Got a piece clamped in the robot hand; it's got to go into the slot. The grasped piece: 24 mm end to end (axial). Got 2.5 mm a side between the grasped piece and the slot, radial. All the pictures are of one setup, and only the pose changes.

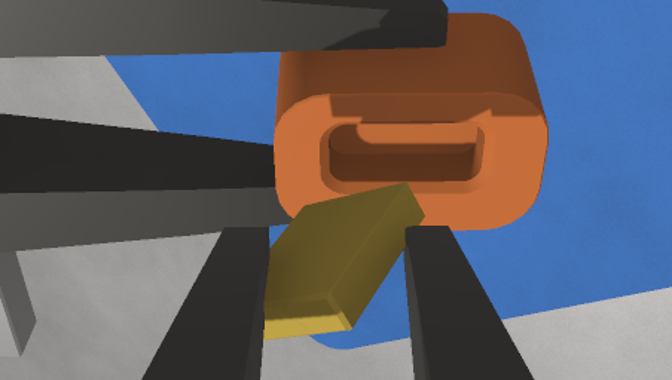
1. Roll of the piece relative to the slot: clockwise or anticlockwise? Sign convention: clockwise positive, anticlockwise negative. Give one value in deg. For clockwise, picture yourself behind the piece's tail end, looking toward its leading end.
-31

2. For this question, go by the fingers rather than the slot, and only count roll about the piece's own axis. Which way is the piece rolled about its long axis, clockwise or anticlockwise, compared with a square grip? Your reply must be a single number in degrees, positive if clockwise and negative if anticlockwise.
-31
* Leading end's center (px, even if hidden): (363, 209)
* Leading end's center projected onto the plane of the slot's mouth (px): (361, 149)
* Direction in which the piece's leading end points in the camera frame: [0.44, -0.60, 0.67]
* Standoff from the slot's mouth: 13.8 mm

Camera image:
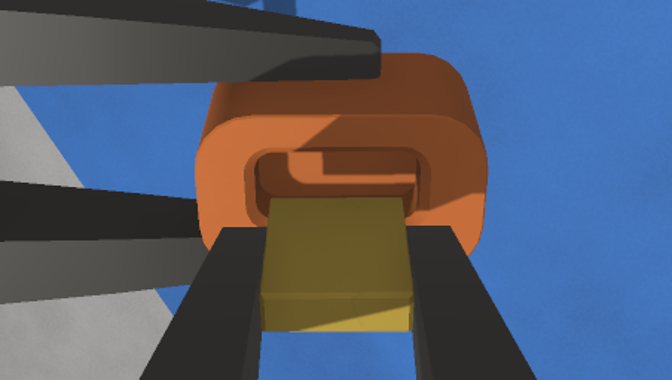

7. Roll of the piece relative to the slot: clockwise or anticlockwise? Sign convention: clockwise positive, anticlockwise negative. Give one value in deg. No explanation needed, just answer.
0

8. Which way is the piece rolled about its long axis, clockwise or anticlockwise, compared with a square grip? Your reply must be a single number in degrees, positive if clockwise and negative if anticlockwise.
0
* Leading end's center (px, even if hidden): (336, 214)
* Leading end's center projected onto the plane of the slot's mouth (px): (336, 205)
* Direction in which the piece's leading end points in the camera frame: [0.00, -0.53, 0.85]
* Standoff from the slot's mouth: 2.3 mm

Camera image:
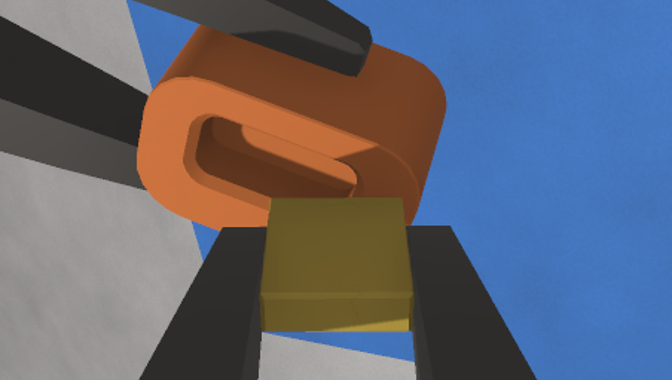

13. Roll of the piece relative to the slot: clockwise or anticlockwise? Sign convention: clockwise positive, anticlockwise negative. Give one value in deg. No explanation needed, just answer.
-17

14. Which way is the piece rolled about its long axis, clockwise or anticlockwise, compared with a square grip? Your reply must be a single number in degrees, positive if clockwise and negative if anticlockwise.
0
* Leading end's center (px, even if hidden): (336, 214)
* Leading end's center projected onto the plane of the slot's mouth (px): (341, 201)
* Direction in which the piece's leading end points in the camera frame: [0.00, -0.53, 0.85]
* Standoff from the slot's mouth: 2.9 mm

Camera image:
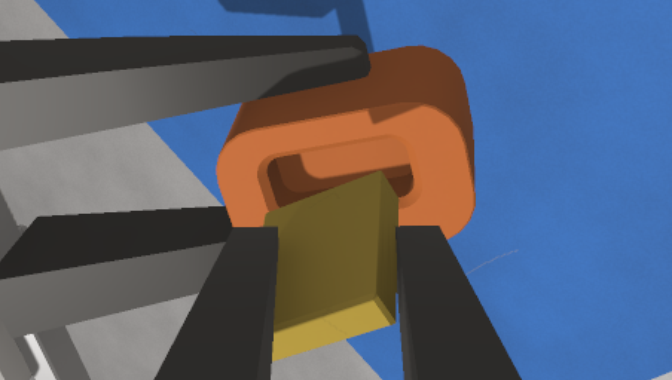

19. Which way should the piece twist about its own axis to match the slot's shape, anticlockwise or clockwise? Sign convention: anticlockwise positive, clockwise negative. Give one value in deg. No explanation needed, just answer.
-13

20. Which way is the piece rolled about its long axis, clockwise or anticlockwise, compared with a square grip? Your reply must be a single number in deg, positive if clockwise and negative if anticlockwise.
-28
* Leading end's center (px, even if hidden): (331, 204)
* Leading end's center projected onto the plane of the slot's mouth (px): (345, 137)
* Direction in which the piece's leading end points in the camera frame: [0.07, -0.67, 0.74]
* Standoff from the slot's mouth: 20.6 mm

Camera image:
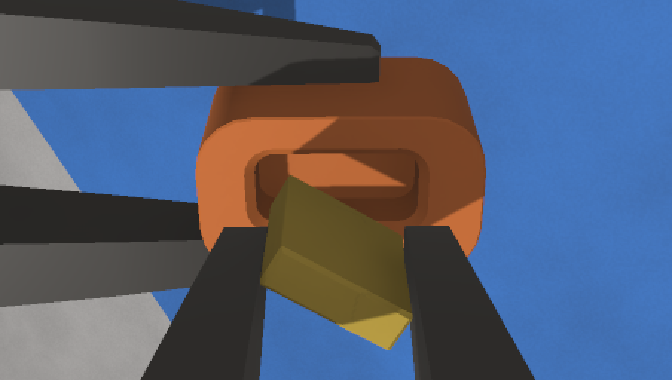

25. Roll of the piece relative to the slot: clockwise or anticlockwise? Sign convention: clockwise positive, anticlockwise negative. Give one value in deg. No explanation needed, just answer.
+31

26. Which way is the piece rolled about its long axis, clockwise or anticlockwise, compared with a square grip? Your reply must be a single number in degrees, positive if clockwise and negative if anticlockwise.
+31
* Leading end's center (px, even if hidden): (336, 220)
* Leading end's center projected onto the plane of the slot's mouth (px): (336, 208)
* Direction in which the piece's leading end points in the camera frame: [0.00, -0.42, 0.91]
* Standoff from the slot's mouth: 3.5 mm

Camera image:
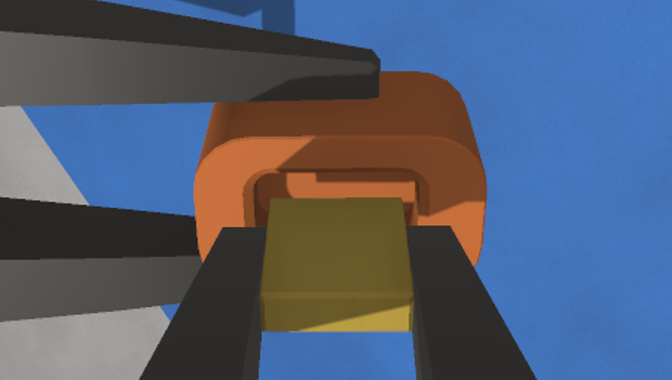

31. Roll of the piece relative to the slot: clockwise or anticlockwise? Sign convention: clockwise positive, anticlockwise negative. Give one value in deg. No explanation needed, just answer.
0

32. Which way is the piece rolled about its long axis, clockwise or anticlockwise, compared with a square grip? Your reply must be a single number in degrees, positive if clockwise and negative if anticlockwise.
0
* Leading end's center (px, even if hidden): (336, 214)
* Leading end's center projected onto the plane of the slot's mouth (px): (336, 211)
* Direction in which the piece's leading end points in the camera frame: [0.00, -0.53, 0.85]
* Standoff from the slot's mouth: 0.8 mm

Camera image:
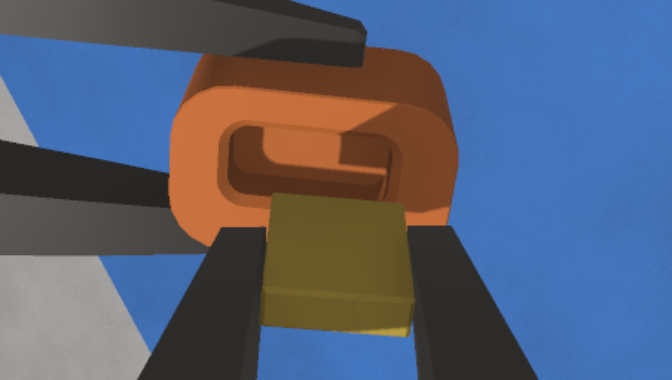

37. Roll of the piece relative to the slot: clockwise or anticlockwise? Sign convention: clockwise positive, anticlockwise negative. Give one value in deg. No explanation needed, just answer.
0

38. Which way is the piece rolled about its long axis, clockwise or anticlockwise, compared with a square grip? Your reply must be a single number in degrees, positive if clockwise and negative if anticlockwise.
+6
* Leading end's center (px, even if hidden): (336, 214)
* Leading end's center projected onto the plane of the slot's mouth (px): (336, 197)
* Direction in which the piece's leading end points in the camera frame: [0.00, -0.53, 0.85]
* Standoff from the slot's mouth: 5.2 mm

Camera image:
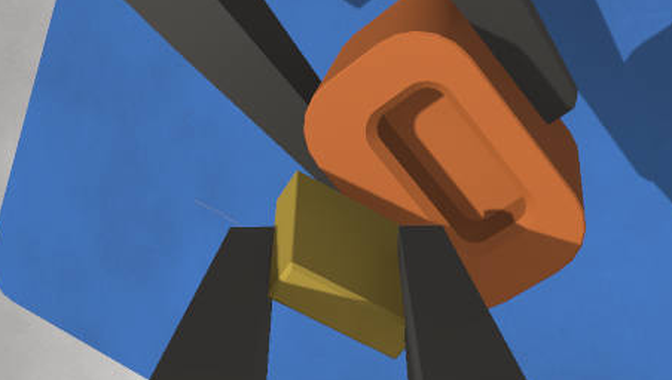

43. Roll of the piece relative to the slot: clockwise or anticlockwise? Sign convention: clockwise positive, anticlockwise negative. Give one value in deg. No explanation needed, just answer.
-19

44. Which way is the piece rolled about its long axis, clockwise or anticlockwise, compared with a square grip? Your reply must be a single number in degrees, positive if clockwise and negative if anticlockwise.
+32
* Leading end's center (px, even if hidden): (343, 214)
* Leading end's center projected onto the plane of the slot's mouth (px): (345, 208)
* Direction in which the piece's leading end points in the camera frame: [0.00, -0.53, 0.85]
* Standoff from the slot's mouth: 1.8 mm
